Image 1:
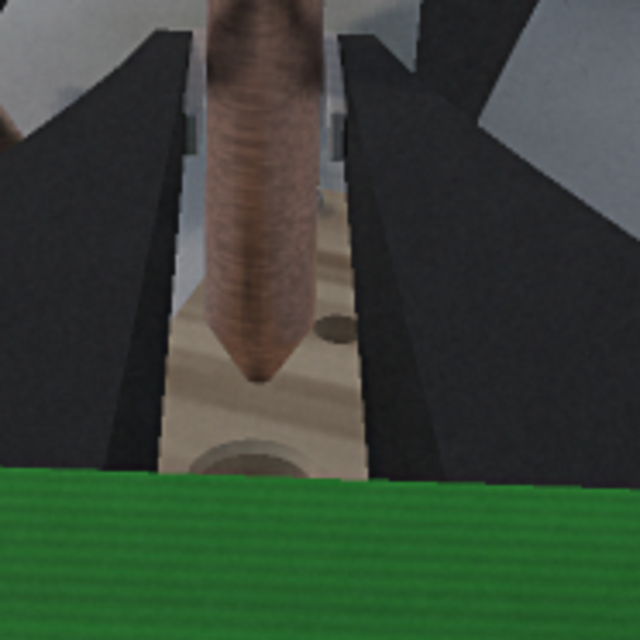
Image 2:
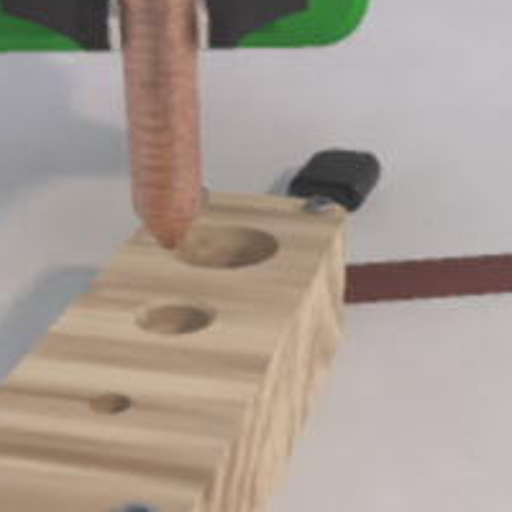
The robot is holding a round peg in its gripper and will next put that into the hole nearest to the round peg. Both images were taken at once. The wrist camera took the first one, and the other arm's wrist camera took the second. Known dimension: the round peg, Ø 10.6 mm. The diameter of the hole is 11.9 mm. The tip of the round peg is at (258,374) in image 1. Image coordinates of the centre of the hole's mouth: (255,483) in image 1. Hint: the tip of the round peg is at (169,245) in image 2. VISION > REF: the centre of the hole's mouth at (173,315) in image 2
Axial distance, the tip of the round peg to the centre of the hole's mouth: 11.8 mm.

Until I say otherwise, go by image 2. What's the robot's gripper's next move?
It's lined up and straight, so slide it straight in.
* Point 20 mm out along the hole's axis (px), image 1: (259,299)
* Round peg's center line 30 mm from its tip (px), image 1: (264,83)
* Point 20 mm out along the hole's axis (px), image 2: (167,193)
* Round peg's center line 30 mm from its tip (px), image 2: (159,41)
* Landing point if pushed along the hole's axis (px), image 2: (173,316)
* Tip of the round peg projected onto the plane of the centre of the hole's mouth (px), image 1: (256,482)
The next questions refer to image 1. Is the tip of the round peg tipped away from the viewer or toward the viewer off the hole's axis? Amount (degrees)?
0.0 deg
